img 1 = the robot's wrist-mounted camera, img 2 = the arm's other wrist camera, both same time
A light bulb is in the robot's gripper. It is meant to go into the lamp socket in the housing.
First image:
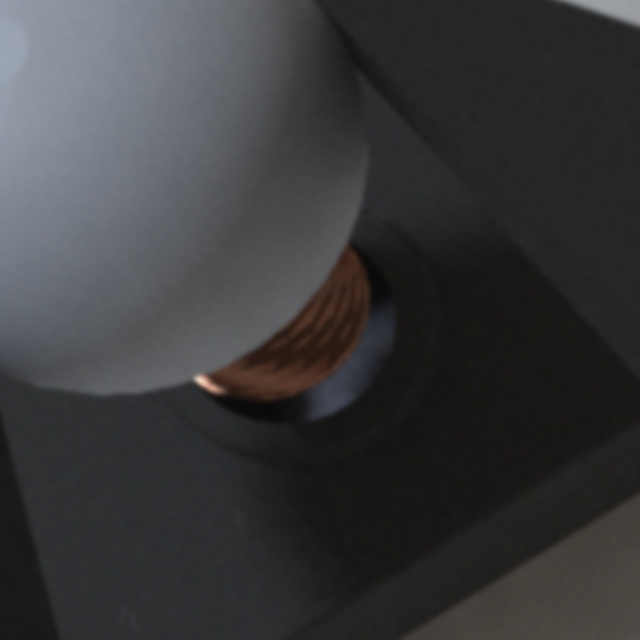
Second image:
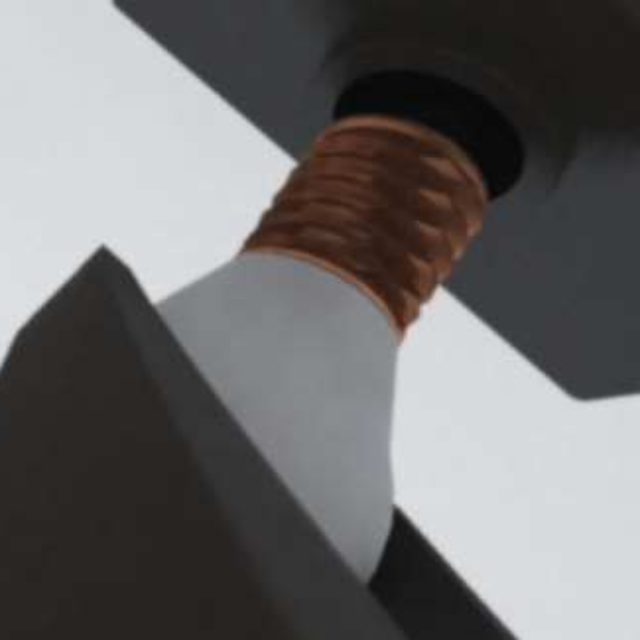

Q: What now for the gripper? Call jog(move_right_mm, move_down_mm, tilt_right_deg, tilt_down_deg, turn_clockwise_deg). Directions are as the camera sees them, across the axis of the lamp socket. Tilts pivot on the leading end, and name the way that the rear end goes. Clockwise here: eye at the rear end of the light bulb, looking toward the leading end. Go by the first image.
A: jog(0.2, 0.4, 0, 0, 0)
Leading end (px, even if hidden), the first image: (265, 306)
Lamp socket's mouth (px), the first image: (282, 322)
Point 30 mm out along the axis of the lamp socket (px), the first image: (204, 252)
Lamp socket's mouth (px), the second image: (424, 140)
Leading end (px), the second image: (399, 175)
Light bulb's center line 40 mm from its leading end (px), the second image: (252, 394)
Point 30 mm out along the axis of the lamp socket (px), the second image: (316, 302)
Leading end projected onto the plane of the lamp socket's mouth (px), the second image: (421, 141)
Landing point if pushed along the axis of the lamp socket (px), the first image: (280, 319)
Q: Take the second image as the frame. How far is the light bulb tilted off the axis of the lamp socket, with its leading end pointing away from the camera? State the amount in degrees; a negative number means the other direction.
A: +0.3
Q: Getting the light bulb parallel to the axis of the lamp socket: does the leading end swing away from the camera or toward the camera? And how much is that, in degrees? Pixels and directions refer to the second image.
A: Toward, 0.3°
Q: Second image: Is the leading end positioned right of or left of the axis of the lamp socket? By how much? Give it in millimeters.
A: Left, 0.2 mm
